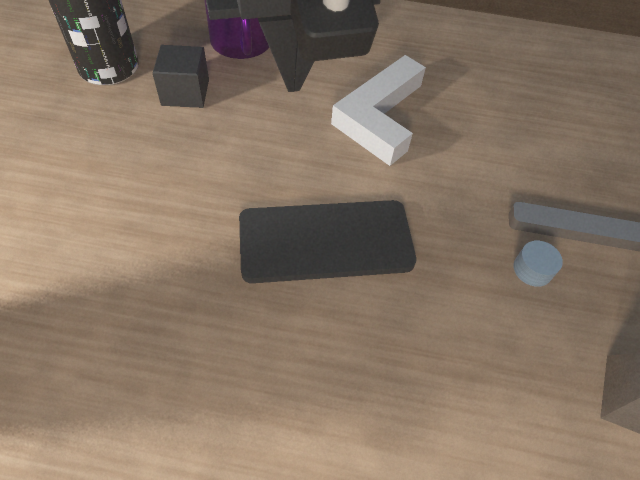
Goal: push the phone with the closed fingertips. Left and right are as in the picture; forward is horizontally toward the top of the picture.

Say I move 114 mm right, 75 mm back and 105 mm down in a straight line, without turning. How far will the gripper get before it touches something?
All the way
